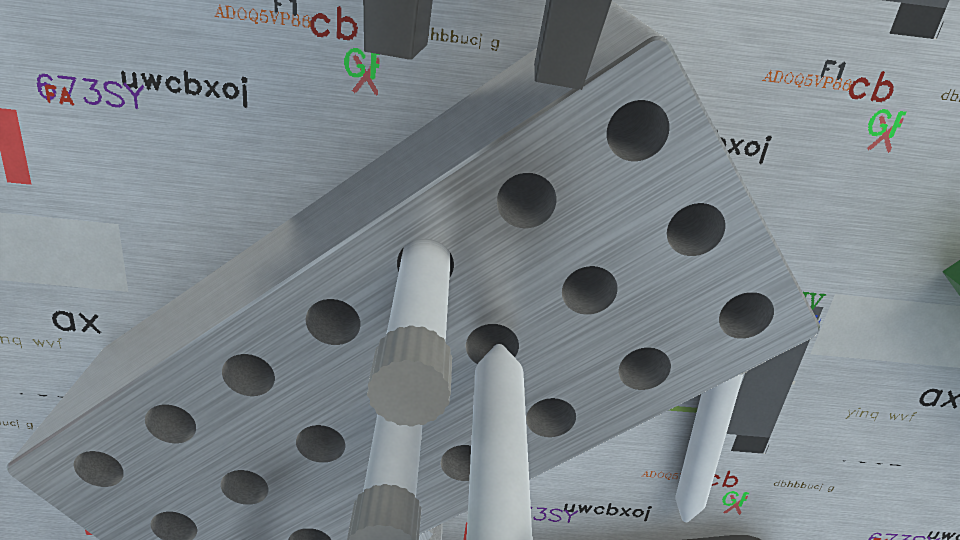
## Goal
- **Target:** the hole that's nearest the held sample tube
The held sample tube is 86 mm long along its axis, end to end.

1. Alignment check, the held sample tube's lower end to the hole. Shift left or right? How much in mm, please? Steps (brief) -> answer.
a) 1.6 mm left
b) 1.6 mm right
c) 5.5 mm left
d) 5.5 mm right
Tip at (499, 348), hole at (492, 346)
Gap along the axis ≈ 0.2 mm
Pushed straight in, it lands at (499, 348)
Its miss has a component of 6.6 px right
Scale that way ≈ 4.03 px/mm
Offset = 6.6 / 4.03 = 1.6 mm
=> a
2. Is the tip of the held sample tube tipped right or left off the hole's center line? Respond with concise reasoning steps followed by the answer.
Tip at (499, 348)
50 mm back along its center line: (499, 503)
If it were straight, that would be at (508, 503)
The difference has a component of 9.2 px left
At about 5.42 px/mm, that's 9.2 / 5.42 = 1.7 mm
Its rear end leans asin(1.7 / 50) = 2° that way, so its tip points right
=> Right
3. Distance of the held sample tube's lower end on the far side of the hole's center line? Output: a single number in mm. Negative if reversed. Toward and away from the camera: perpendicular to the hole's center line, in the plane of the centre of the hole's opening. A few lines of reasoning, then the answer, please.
Tip at (499, 348), hole at (492, 346)
Gap along the axis ≈ 0.2 mm
Pushed straight in, it lands at (499, 348)
Its miss has a component of 2.4 px to the far side
Scale that way ≈ 3.33 px/mm
Offset = 2.4 / 3.33 = 0.7 mm
=> 0.7
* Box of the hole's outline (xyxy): [465, 323, 518, 367]
